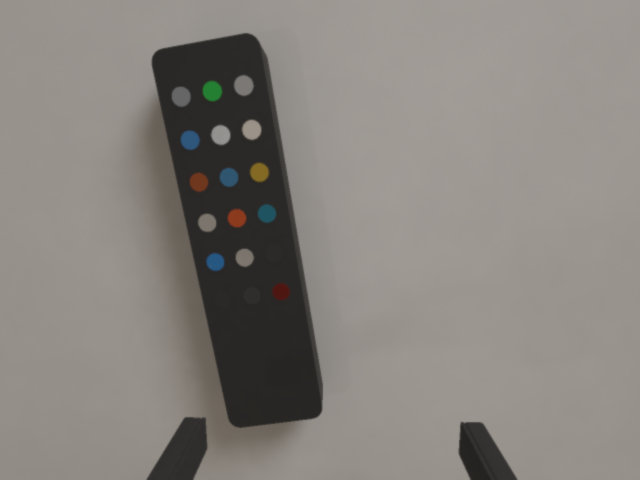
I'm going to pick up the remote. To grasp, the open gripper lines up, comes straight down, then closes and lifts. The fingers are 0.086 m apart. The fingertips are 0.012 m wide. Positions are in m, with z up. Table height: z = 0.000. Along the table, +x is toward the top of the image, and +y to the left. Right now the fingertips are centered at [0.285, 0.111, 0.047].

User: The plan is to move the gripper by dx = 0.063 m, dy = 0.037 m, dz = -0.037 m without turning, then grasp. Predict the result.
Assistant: It's held firmly, and lifts cleanly.
